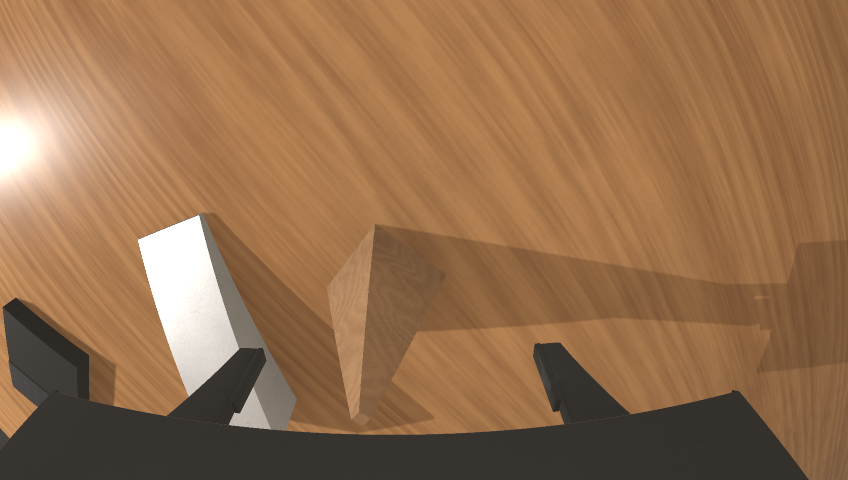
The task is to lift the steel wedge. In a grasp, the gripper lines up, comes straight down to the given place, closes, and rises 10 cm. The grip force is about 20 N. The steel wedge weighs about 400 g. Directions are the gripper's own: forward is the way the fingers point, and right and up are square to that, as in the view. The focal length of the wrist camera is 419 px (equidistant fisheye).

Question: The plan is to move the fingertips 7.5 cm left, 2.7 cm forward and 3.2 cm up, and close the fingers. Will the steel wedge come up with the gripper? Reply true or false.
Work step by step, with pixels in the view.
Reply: Open fingertips: [103, 230] and [279, 221]
Their height above the table: 1.4 cm
Way in: clear.
Between the pads: nothing. They close 1.1 cm short of it.
Answer: false
